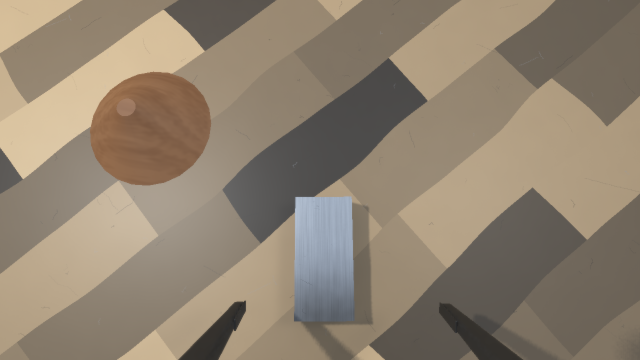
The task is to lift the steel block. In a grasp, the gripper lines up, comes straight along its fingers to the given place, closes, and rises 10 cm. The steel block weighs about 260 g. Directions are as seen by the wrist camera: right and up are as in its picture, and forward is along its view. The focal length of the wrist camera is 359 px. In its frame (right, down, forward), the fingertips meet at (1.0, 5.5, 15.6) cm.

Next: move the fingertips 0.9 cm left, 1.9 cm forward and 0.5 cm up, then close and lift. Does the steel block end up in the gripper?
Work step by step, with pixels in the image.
Open fingertips: (235, 282) and (407, 283)
Their height above the table: 2.7 cm
Way in: clear.
Between the pads: nothing. They close 0.9 cm short of it.
Answer: No.

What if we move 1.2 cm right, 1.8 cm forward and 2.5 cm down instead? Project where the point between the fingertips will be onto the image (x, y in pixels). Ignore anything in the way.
(365, 344)

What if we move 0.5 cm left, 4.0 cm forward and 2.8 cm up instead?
(328, 229)

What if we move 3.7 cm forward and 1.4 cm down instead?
(338, 307)

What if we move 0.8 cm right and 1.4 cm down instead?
(361, 338)

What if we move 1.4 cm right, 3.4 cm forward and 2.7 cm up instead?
(365, 233)

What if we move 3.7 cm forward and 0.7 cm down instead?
(338, 296)
